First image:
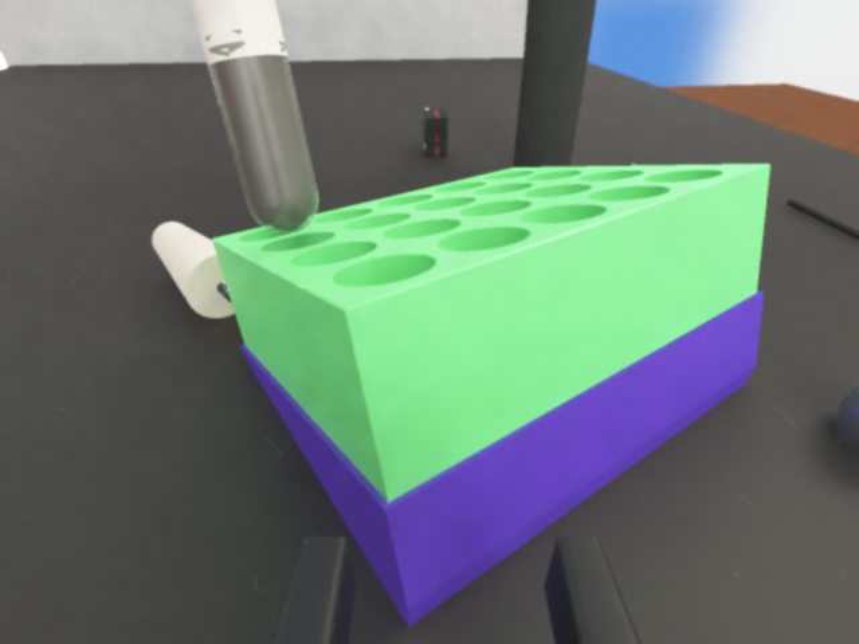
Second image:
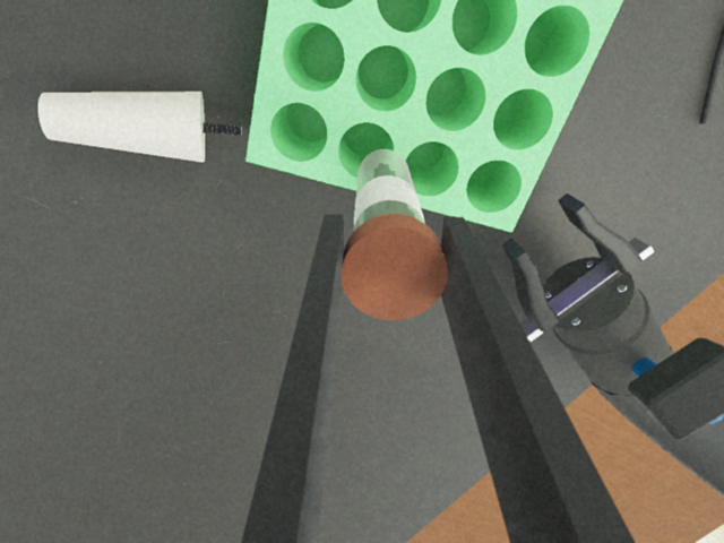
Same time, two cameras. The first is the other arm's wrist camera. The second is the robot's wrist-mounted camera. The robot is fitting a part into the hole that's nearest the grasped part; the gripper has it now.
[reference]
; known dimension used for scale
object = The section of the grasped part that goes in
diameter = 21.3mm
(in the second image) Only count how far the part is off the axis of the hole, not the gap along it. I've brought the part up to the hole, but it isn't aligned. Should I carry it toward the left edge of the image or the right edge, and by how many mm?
The left edge, 7.3 mm
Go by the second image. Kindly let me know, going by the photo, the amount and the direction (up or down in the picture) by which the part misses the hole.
Down, 6.3 mm
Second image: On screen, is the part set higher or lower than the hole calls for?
lower
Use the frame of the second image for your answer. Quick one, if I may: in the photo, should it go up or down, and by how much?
Up, 6.3 mm
